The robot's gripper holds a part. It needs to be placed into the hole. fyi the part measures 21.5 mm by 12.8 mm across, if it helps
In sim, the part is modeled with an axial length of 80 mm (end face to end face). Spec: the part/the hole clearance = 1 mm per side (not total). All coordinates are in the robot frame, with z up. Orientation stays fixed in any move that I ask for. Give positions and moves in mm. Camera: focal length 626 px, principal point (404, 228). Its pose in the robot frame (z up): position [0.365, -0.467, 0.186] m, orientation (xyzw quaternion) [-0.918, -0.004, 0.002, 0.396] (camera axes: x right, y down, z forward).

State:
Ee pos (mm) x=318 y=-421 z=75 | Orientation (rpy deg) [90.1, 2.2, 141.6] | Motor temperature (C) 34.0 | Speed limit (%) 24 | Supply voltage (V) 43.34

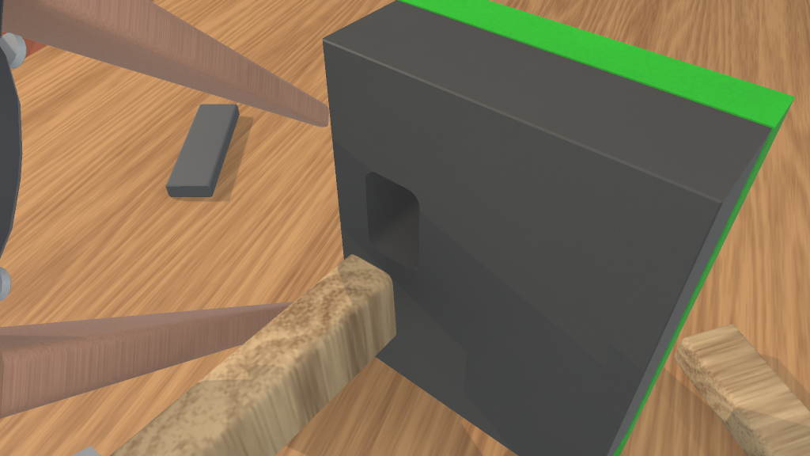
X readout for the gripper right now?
318

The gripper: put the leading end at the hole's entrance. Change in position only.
x=4 y=7 z=16
